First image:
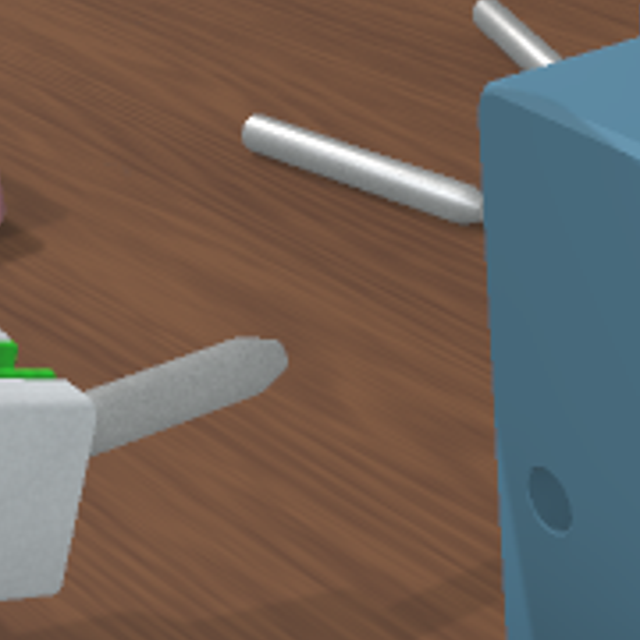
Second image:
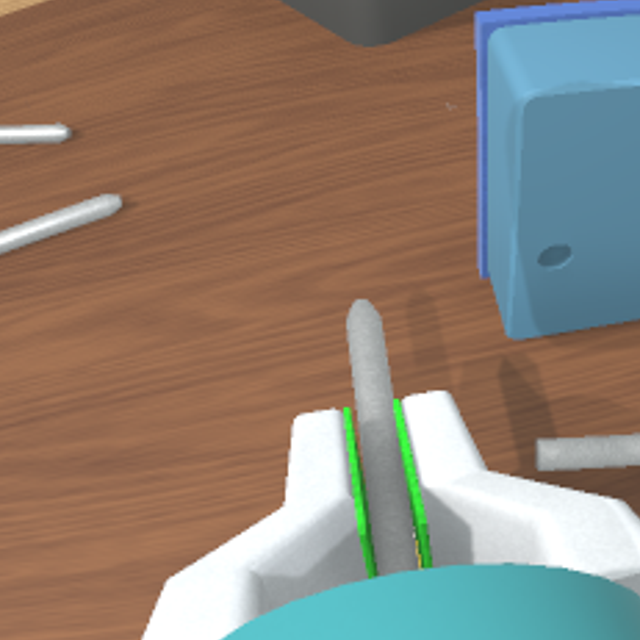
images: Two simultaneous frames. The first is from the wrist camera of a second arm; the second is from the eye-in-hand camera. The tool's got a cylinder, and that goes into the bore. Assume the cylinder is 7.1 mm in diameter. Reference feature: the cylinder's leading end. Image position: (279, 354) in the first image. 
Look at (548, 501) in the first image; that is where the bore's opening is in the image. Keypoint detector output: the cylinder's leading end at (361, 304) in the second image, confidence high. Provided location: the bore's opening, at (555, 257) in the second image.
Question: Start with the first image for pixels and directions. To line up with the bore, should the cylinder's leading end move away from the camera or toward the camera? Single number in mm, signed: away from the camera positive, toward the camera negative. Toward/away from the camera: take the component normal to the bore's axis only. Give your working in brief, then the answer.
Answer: The first image: leading end at (279, 354), bore at (548, 501)
The second image: leading end at (361, 304), bore at (555, 257)
Let g be the gap along the axis, d the offset away from the first image's camera, and s the offset downward in the first image
s ≈ -26.7 mm
In the first image it looks 22.0 mm out along the axis: 0.86 g + 0.5 d + 0.04 s = 22.0
In the second image it looks -40.2 mm across the axis (right is positive): -0.96 d + 0.28 s = -40.2
Solving: g = 7.0 mm, d = 34.1 mm
So: -34.1

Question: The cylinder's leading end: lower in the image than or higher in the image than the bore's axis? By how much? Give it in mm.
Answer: Higher, 26.7 mm

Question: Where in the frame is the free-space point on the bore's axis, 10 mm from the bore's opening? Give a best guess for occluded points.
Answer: (472, 534)

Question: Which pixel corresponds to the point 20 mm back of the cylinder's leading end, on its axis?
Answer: (129, 409)

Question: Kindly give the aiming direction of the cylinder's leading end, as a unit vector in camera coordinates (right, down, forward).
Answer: [0.78, -0.36, 0.51]

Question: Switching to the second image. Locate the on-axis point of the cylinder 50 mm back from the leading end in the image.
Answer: (393, 534)

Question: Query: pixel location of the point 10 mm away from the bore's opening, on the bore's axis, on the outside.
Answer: (568, 292)

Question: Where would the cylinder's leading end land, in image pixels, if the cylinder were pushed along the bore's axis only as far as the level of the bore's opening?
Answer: (357, 279)

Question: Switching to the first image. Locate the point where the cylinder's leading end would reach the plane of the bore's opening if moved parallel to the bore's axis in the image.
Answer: (327, 336)

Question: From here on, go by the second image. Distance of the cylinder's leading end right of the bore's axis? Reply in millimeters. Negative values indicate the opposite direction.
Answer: -42.3
